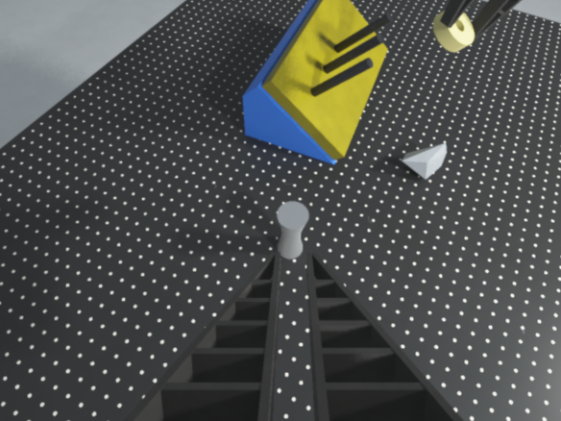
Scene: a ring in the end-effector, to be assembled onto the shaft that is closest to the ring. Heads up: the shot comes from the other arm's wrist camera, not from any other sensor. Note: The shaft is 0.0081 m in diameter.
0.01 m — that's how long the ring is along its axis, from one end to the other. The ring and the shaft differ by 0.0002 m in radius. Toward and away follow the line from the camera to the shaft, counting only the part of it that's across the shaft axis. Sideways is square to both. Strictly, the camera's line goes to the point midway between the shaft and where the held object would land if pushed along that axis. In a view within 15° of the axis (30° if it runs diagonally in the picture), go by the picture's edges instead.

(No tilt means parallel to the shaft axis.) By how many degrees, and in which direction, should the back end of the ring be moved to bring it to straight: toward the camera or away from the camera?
9°, away from the camera

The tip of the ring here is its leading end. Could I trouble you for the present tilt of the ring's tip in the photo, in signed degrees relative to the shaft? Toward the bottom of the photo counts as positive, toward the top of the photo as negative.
+5°

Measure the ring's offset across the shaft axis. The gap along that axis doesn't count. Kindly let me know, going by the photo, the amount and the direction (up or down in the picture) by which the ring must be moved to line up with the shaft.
Up, 7 mm

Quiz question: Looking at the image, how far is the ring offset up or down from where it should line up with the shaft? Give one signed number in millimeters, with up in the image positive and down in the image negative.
-7 mm

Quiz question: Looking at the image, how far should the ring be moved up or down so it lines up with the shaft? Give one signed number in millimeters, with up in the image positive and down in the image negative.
+7 mm

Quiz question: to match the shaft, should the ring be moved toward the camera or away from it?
Toward it

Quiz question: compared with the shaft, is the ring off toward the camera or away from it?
Away from it

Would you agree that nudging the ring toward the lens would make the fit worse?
No
